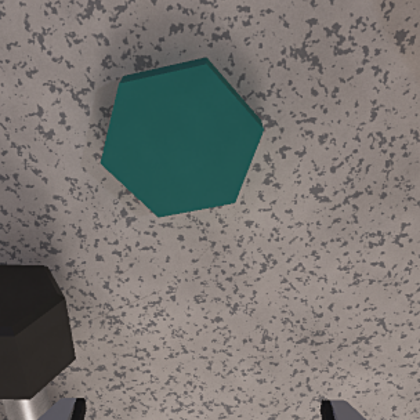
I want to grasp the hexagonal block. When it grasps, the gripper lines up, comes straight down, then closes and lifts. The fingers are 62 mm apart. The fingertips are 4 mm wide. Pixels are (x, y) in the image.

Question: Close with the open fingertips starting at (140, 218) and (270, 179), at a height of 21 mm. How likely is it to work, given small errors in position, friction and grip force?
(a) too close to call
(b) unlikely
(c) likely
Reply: b
